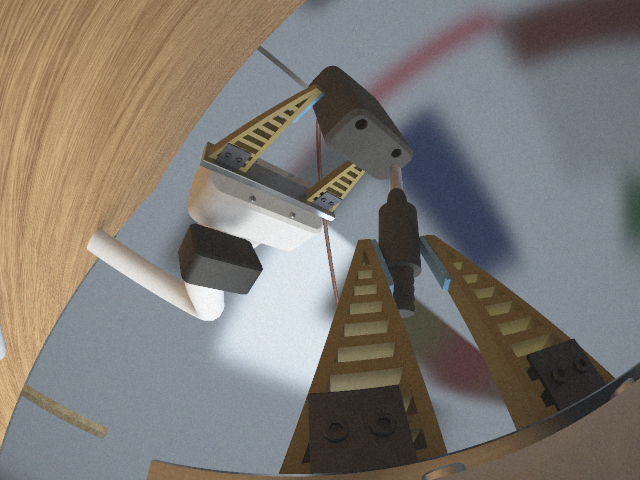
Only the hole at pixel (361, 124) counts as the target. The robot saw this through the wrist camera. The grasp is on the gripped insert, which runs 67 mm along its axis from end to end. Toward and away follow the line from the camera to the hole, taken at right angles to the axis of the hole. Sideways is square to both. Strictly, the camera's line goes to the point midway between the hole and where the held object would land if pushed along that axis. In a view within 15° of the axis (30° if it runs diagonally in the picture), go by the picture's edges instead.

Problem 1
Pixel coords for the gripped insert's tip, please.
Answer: [394, 165]

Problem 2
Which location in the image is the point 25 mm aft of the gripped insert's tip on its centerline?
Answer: [397, 209]

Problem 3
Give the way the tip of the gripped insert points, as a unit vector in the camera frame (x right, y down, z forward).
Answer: [0.11, -0.86, 0.50]

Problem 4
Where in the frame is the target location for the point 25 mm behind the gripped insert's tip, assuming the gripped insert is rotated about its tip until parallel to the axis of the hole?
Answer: [415, 206]

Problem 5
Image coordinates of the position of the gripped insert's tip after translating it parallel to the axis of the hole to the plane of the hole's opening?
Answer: [381, 141]

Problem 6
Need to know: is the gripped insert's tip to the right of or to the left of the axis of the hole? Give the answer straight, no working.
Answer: right

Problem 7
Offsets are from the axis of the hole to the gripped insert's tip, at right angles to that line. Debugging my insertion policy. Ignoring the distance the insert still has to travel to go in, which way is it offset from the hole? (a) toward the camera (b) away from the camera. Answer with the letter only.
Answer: b

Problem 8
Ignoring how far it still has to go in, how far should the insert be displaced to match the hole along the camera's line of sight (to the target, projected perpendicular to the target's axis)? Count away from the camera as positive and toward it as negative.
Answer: -14.7 mm

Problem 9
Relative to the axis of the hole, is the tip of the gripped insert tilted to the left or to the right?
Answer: right

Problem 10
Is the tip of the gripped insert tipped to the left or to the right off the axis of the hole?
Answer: right
